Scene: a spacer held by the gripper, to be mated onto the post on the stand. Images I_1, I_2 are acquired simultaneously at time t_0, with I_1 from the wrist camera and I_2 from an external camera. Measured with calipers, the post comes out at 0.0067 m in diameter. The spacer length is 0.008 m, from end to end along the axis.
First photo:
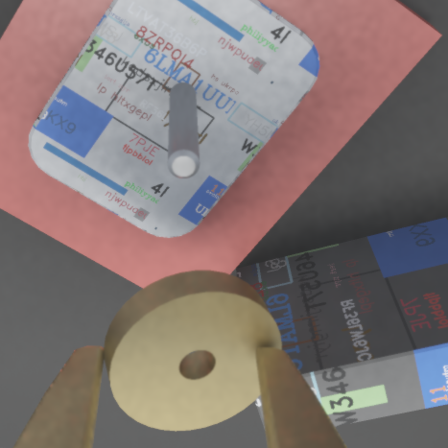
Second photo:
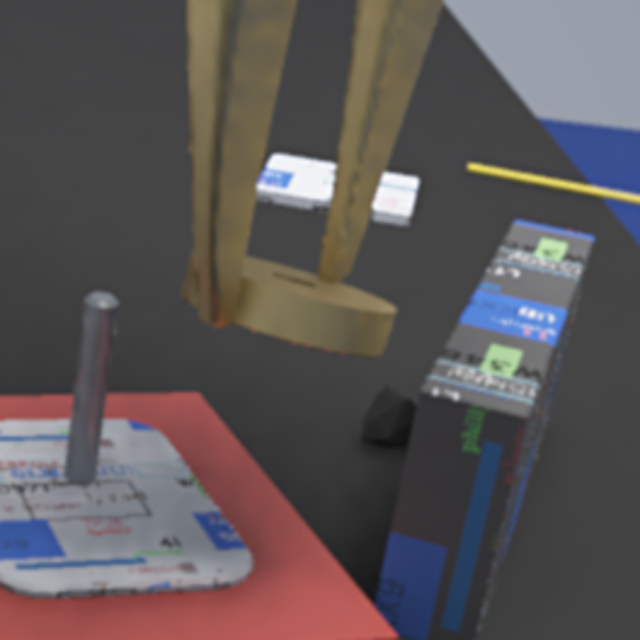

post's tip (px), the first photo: (183, 166)
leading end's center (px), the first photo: (187, 340)
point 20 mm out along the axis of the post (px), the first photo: (184, 216)
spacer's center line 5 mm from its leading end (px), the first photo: (193, 355)
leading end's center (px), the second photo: (280, 323)
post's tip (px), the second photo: (102, 296)
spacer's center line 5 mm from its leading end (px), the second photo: (288, 296)
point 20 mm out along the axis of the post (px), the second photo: (114, 199)
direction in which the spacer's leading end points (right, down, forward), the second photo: [-0.26, 0.95, 0.19]
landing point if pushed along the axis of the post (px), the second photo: (274, 361)
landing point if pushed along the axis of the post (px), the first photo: (187, 318)
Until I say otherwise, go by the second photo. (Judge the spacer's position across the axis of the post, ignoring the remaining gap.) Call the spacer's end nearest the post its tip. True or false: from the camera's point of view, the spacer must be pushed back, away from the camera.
True
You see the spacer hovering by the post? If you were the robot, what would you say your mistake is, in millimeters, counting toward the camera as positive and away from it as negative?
+20.3 mm
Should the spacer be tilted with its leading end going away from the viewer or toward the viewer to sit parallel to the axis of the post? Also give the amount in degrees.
away, 12.0°
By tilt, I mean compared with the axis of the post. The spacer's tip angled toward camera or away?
toward
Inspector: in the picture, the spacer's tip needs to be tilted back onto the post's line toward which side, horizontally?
Right
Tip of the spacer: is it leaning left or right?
Left.
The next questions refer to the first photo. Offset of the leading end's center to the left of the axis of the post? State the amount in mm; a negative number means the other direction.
-0.3
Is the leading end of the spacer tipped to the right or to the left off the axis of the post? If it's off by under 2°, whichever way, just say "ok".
left
